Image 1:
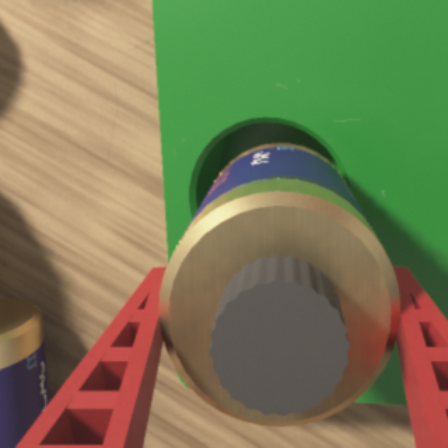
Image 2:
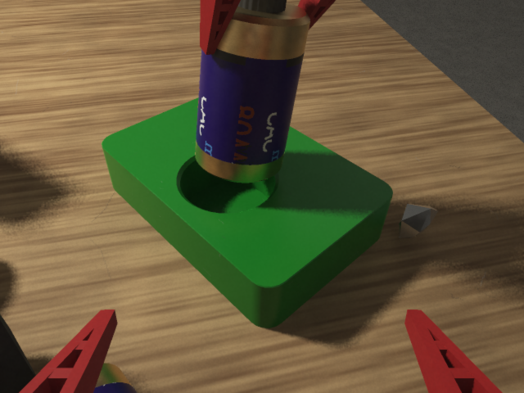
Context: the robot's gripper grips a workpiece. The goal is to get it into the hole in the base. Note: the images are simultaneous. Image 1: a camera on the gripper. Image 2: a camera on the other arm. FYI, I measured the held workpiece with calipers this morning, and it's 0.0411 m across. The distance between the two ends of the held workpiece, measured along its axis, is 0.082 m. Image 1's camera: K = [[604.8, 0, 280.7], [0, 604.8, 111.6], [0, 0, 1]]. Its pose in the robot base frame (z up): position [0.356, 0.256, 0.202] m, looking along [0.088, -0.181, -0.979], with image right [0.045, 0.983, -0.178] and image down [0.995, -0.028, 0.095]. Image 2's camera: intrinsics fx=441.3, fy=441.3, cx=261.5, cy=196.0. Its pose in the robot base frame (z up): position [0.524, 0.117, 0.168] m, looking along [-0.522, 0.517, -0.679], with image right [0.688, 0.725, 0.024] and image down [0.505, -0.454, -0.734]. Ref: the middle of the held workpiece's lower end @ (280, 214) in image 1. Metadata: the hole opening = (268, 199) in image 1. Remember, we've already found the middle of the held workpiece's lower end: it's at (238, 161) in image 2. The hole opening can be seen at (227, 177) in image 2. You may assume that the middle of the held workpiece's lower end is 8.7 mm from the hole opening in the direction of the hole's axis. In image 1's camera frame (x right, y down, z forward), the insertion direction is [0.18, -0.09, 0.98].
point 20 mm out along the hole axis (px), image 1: (253, 217)
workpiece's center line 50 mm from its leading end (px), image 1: (279, 275)
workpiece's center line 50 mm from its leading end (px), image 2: (252, 56)
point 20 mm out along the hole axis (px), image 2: (226, 143)
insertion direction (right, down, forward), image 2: [-0.02, 0.73, 0.68]
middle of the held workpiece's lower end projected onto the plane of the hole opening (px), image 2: (238, 175)
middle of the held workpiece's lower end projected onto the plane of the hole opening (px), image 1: (285, 207)
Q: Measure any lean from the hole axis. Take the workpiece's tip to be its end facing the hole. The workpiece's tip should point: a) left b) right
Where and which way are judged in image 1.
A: b
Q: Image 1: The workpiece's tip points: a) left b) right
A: a
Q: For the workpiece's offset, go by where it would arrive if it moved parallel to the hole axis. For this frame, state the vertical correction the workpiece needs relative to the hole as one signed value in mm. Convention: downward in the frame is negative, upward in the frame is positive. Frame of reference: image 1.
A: +1.9 mm
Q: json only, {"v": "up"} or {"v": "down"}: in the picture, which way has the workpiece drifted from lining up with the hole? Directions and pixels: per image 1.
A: {"v": "down"}
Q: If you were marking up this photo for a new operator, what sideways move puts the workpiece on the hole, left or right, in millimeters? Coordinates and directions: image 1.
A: Left, 5.1 mm
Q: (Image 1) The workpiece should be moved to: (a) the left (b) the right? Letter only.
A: a
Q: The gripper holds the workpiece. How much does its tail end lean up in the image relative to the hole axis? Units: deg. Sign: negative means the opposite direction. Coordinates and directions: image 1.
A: 1.4
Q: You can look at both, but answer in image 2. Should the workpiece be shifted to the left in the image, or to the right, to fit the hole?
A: It should be shifted to the left.
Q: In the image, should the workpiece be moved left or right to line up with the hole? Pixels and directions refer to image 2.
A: Left
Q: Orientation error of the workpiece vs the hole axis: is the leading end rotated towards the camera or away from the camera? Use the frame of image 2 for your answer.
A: towards
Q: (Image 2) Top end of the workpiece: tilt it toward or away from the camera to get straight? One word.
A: toward
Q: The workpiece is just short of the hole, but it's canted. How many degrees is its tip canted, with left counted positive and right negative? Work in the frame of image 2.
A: +7.3°
